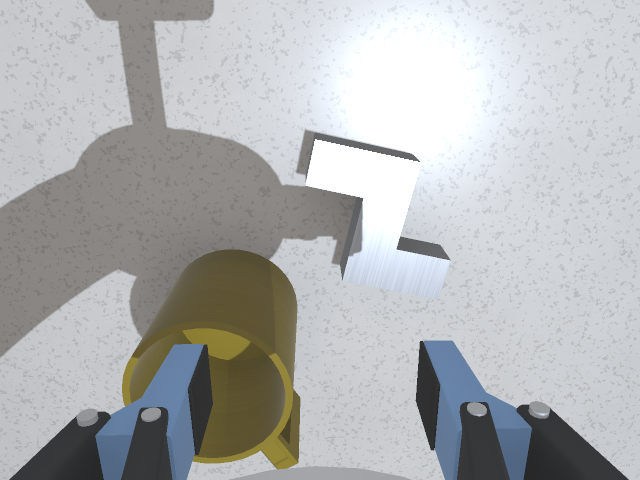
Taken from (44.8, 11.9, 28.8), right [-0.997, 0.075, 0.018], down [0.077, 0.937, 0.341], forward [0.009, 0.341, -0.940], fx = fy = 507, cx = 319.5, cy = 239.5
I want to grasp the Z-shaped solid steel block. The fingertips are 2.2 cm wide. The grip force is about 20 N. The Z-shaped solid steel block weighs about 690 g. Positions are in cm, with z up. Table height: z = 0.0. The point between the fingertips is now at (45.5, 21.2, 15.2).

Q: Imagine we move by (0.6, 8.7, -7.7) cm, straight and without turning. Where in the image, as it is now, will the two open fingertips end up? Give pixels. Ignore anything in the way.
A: (250, 429) and (377, 427)

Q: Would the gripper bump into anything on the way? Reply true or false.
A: true
